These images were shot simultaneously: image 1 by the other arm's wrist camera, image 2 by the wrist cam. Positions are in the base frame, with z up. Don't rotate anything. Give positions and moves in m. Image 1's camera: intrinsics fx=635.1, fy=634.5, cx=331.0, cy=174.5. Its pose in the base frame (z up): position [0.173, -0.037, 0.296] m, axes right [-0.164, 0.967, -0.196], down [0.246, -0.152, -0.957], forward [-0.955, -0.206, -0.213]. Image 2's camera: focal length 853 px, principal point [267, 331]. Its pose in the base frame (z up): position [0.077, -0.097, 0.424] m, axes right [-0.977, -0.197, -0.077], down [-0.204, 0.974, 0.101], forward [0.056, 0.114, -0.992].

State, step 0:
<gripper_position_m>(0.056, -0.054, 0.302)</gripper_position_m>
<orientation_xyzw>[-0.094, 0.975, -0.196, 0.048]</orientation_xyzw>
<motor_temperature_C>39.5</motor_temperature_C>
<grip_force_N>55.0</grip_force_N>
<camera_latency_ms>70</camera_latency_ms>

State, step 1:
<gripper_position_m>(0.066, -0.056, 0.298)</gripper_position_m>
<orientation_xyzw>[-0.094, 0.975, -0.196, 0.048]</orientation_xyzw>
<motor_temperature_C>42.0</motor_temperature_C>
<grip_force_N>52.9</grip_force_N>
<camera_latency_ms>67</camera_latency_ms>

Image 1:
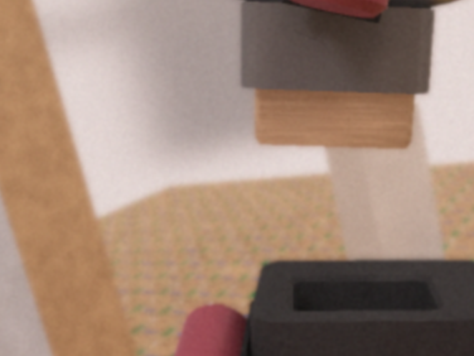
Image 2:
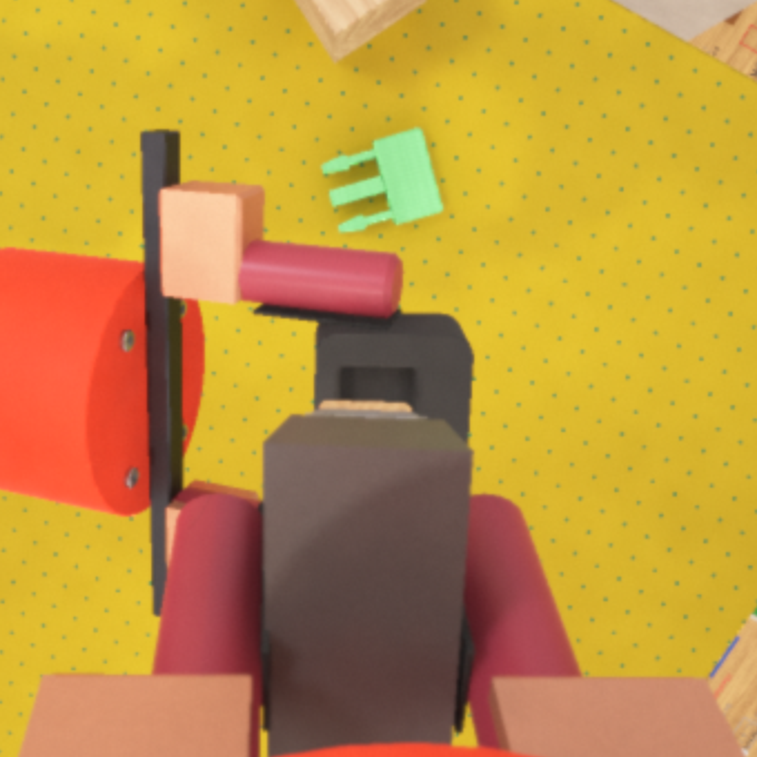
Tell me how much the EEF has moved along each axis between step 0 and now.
(0.010, -0.002, -0.004)
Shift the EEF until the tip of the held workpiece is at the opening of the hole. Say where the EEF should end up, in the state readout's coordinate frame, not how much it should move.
(0.062, -0.057, 0.267)
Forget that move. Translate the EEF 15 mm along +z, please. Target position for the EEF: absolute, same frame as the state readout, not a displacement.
(0.066, -0.056, 0.313)
